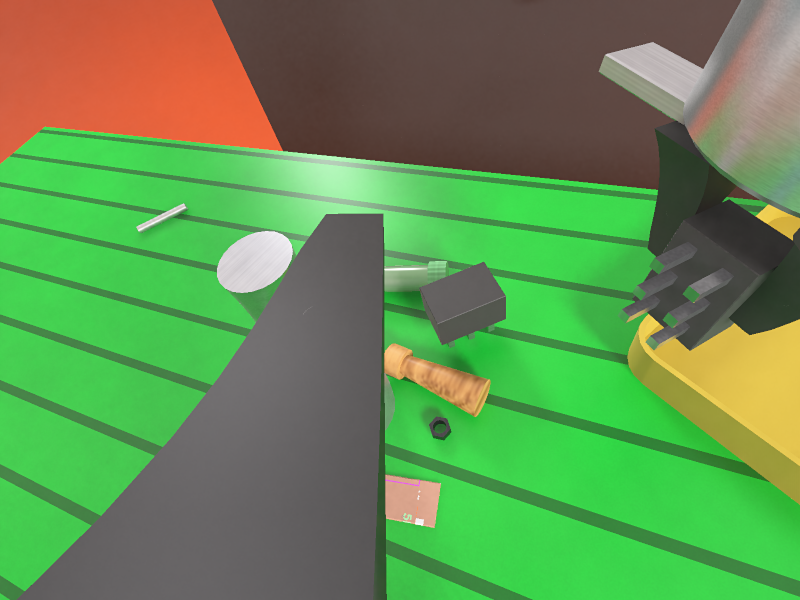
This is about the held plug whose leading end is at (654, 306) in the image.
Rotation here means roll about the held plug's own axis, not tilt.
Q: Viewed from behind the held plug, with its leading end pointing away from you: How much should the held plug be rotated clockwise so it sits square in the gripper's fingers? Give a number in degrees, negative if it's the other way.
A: -2
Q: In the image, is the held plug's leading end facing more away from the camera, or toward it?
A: Toward
